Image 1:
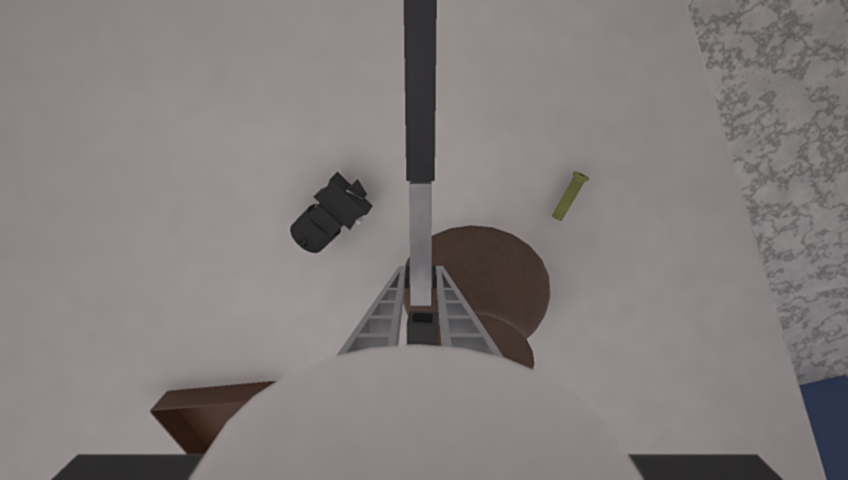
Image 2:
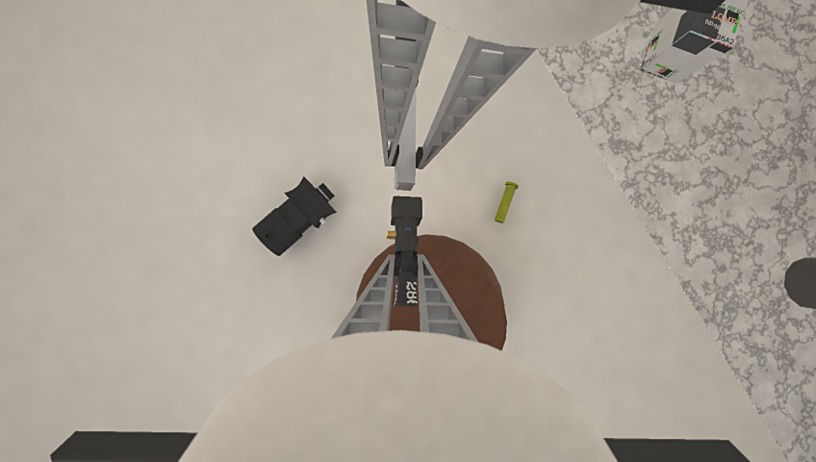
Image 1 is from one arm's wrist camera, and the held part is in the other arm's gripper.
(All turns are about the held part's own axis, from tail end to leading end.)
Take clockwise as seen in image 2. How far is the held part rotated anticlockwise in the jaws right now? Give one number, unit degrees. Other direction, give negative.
-6
